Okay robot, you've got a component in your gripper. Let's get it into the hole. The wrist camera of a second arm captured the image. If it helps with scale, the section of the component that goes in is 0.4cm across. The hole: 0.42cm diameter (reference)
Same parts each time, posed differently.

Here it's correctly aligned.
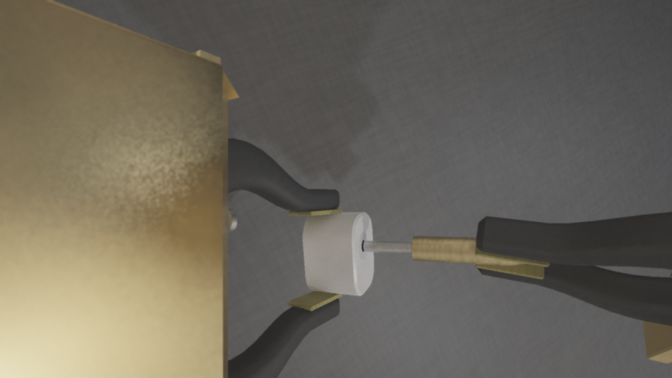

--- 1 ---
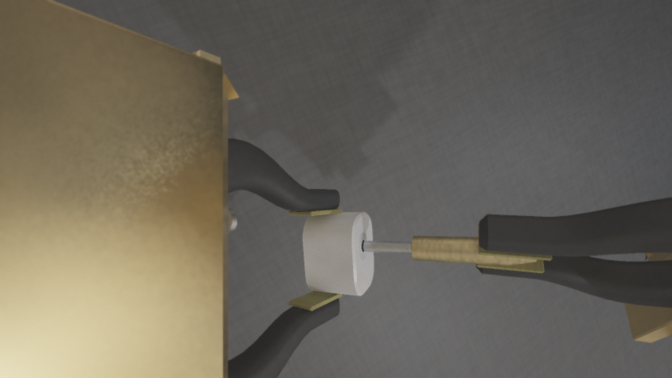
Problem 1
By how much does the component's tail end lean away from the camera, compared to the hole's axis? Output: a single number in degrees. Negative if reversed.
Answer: -1
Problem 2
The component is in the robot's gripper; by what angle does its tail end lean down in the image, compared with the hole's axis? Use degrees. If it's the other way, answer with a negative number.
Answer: 0
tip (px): (363, 246)

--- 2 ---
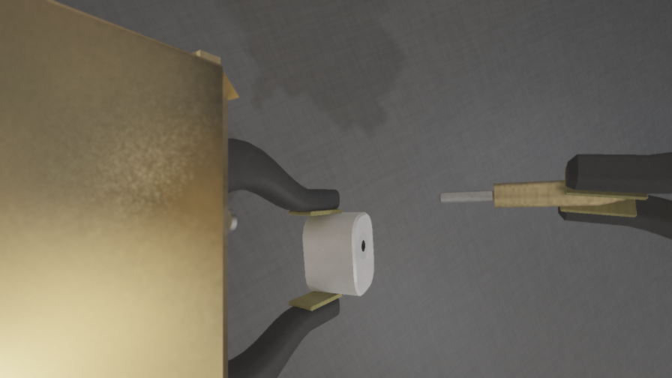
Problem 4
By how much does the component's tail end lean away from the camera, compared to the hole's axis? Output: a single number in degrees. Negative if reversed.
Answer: -2
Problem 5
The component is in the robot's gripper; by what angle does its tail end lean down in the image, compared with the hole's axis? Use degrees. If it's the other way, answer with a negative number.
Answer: -1
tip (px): (439, 197)

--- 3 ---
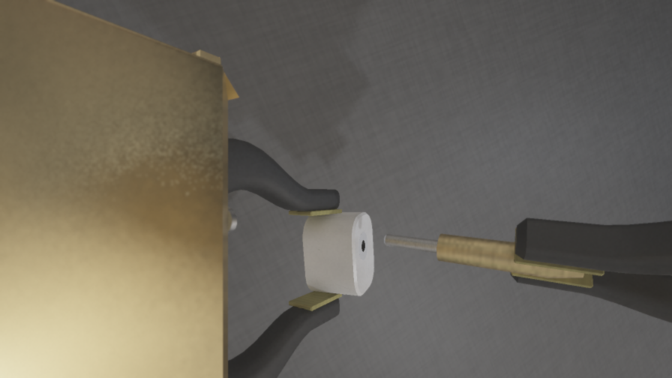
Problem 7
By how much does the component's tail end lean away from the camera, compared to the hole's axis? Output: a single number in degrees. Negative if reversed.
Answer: -7
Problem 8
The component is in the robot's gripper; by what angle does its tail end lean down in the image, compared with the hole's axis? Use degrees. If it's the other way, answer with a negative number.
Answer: 6
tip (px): (385, 239)

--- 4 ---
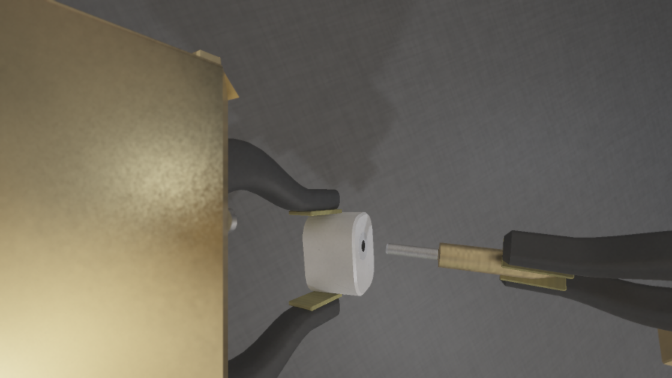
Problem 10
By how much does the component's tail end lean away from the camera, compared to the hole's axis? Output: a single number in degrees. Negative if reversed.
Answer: 11
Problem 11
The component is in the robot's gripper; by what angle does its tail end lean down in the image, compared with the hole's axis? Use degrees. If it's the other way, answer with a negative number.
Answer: 4
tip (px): (386, 248)
